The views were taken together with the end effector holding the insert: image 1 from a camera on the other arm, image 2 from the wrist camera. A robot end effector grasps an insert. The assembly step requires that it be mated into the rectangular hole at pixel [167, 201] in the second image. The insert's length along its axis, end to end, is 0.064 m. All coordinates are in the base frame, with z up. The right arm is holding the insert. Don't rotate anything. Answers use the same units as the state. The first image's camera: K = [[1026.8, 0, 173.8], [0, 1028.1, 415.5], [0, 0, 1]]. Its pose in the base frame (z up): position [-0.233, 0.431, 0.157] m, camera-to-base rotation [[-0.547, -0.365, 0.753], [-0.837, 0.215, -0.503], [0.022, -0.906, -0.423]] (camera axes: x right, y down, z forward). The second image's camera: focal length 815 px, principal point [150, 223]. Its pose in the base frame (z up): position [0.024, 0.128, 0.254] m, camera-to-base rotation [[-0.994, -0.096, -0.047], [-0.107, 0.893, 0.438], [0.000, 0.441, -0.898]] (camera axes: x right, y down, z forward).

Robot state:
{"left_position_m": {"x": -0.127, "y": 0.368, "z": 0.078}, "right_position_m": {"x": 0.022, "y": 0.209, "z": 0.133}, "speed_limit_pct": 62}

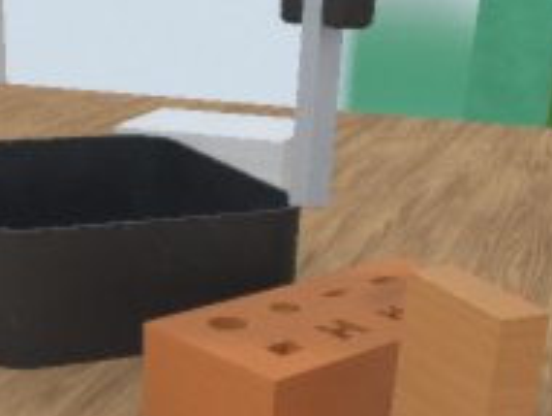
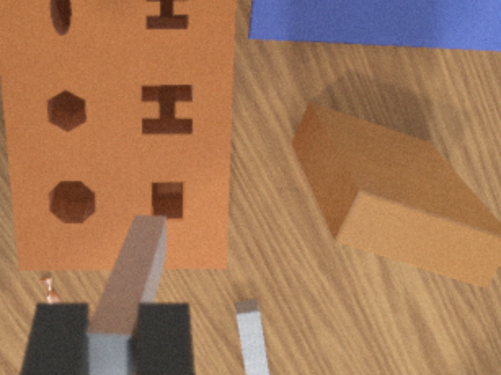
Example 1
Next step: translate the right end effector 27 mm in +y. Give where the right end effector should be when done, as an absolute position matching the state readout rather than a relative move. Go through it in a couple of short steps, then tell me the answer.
Now at {"x": 0.022, "y": 0.209, "z": 0.133}
Move by {"x": 0.000, "y": 0.027, "z": 0.000}
x: 0.022 + 0.000 = 0.022
y: 0.209 + 0.027 = 0.236
z: 0.133 + 0.000 = 0.133
Answer: {"x": 0.022, "y": 0.236, "z": 0.133}

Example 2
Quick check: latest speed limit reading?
62%

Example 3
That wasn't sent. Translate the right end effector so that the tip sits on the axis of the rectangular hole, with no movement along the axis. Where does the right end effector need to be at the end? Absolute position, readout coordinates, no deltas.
{"x": 0.016, "y": 0.219, "z": 0.133}
